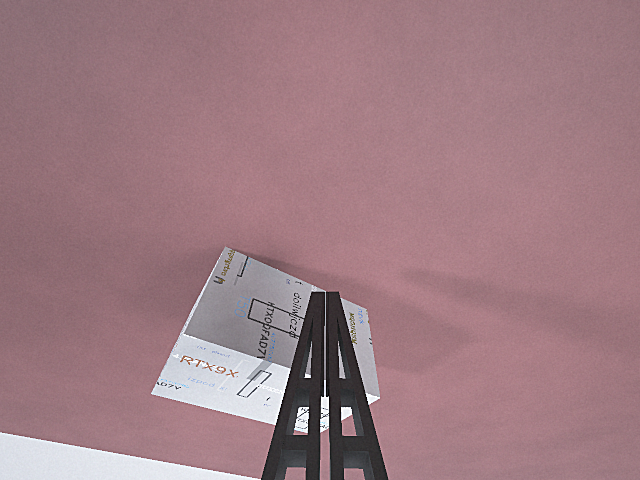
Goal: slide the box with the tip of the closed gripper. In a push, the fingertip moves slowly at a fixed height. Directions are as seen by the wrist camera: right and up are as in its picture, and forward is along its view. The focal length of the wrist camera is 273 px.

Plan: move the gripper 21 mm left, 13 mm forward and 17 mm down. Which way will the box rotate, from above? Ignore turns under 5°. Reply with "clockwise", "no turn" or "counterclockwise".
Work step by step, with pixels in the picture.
The push goes from (325, 297) to (264, 337).
In the picture, it goes mostly left.
The center of mass is at (273, 346). Projected to the push's height, it's at (271, 355).
The push's line passes above the center of mass.
Pushing left, above the center of mass, turns it counterclockwise.
Answer: counterclockwise
